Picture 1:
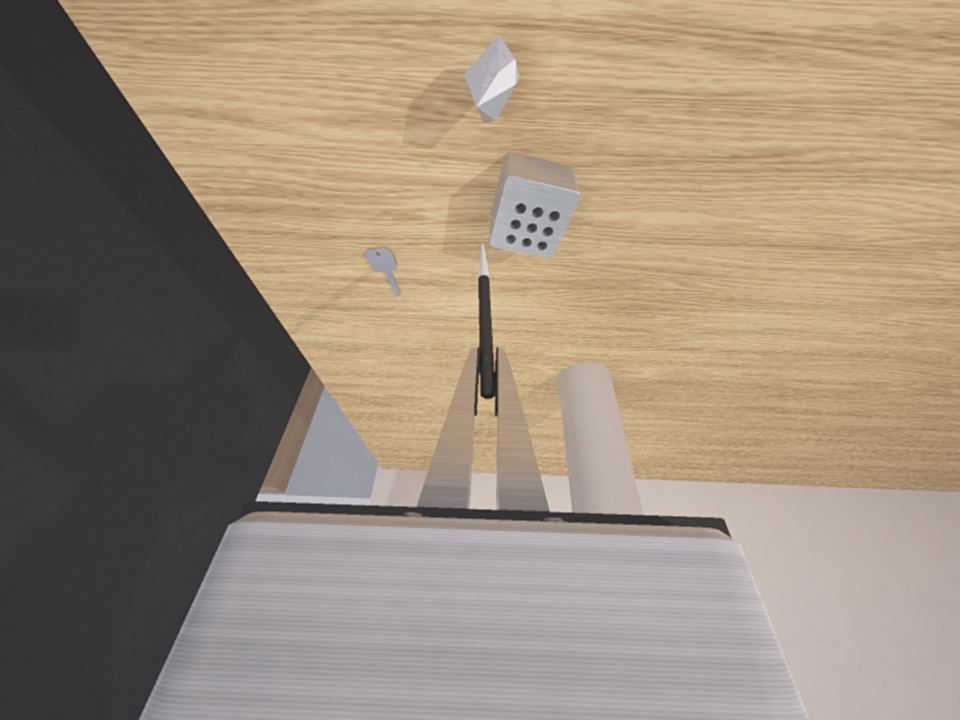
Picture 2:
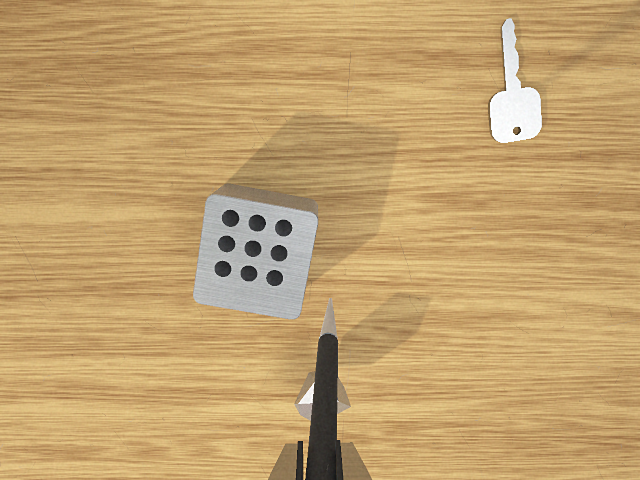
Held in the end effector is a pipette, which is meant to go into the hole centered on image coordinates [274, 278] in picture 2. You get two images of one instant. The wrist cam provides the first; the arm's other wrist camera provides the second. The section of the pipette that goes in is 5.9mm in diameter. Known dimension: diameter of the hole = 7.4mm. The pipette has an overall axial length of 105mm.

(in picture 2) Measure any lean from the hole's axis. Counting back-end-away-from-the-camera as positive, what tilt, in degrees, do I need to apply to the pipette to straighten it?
-3 degrees

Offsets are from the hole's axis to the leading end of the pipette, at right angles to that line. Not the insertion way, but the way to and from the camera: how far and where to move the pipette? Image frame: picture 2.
5.1 mm farther from the camera

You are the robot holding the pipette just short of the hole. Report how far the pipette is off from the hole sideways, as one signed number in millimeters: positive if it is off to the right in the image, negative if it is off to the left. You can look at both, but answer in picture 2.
+22.8 mm

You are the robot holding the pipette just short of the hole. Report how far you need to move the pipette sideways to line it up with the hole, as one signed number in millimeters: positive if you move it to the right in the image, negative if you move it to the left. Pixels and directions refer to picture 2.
-22.8 mm

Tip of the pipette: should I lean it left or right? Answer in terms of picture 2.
Left.

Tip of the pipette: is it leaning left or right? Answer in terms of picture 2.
Right.
